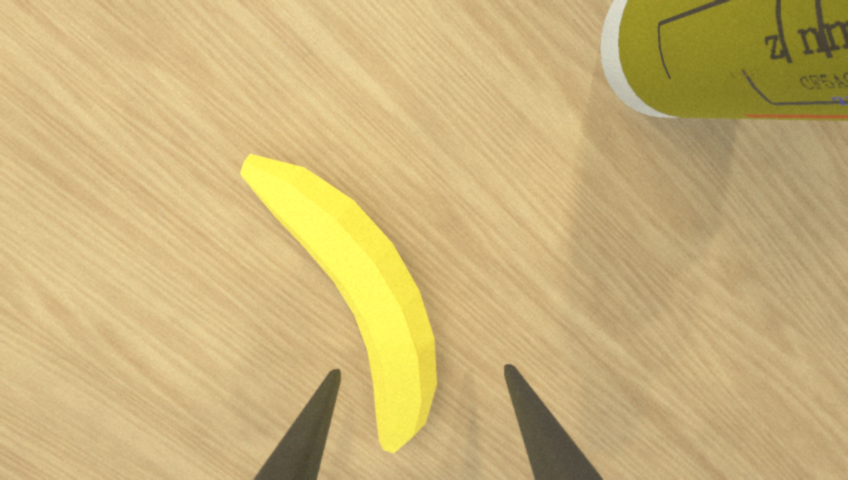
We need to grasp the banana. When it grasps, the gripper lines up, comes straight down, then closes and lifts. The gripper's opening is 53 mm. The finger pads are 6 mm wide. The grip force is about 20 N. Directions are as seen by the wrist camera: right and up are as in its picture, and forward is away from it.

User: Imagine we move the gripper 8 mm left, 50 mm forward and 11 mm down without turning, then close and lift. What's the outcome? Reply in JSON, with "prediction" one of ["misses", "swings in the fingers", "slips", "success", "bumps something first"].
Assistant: {"prediction": "success"}

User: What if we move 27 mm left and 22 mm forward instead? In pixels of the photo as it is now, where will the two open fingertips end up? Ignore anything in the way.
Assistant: (279, 356) and (420, 352)

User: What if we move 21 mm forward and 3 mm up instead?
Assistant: (352, 349) and (495, 345)

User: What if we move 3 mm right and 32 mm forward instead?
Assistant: (363, 350) and (496, 346)

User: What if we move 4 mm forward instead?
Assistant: (343, 371) and (501, 366)

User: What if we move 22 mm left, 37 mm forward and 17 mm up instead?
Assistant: (303, 304) and (432, 301)

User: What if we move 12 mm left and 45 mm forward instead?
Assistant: (333, 342) and (457, 339)
